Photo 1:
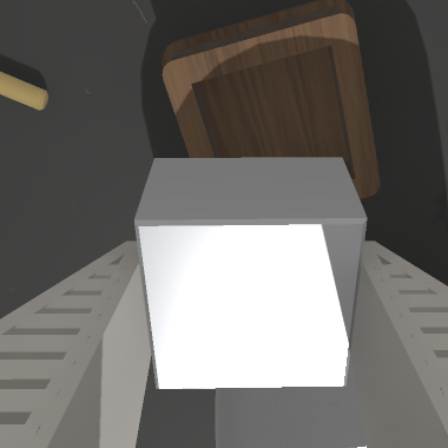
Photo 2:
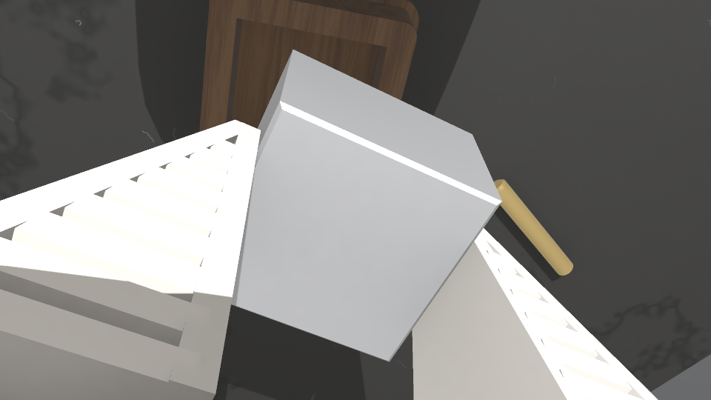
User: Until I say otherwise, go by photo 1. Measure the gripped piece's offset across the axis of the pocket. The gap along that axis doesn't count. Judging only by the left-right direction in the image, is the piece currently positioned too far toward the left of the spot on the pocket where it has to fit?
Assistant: Yes
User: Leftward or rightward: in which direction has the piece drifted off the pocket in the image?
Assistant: Leftward
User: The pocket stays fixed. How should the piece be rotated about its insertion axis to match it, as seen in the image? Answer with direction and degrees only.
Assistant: counterclockwise 15 degrees
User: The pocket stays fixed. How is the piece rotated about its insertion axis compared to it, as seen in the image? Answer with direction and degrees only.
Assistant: clockwise 15 degrees
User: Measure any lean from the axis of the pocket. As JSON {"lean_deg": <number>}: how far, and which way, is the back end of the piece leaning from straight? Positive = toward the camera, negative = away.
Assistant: {"lean_deg": -2}
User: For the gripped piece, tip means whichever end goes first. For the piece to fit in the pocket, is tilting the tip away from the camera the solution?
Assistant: Yes
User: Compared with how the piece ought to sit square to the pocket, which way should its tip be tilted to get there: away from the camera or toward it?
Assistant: Away from the camera
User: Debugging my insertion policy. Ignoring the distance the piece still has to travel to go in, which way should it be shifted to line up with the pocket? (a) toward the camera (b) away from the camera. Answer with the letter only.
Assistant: a
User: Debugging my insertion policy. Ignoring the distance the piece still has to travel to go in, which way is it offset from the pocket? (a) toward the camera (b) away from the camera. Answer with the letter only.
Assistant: b
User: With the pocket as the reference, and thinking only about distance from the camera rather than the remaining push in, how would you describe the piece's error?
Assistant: Further from the camera than the target
